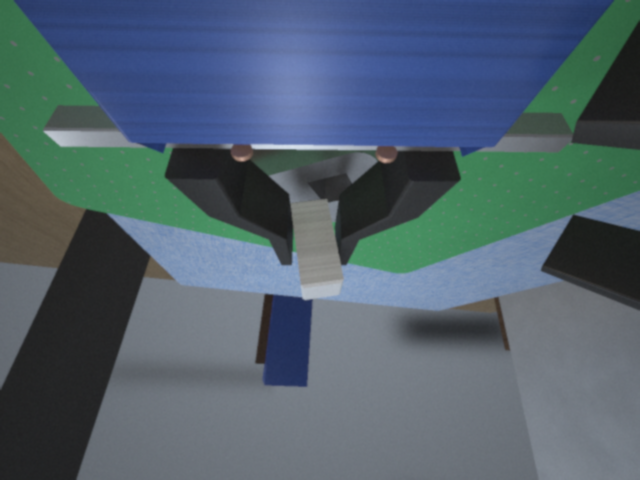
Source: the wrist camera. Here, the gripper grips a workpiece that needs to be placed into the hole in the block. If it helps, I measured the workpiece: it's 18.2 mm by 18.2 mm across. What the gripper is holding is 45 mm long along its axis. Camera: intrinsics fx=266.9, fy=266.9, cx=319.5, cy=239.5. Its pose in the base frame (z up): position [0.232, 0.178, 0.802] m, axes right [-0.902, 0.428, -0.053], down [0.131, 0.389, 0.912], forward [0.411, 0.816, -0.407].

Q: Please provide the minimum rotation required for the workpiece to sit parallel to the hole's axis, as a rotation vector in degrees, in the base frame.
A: [0, 13, 0]
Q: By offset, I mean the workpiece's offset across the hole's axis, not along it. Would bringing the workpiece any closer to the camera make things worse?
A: No
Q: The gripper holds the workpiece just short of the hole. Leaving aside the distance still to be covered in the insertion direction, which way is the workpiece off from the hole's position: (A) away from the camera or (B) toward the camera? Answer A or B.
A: A
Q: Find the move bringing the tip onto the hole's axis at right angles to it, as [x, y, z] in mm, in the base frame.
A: [-14.4, -0.8, 0.0]
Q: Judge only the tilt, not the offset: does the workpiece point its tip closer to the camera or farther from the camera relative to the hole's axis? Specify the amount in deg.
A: Farther, 6 degrees
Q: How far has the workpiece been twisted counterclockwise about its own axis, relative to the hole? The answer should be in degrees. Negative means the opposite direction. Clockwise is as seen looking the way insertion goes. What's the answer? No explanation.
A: -27
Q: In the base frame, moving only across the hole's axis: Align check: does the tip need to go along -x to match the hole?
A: Yes
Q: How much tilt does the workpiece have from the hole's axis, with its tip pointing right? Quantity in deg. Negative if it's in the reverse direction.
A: -12
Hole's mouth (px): (334, 189)
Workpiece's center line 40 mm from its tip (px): (320, 281)
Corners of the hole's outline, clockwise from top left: (306, 182), (346, 173), (359, 196), (324, 203)
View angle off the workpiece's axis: 54 degrees
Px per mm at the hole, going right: 1.9
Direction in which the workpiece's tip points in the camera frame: [-0.15, -0.86, 0.49]
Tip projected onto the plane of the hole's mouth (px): (310, 196)
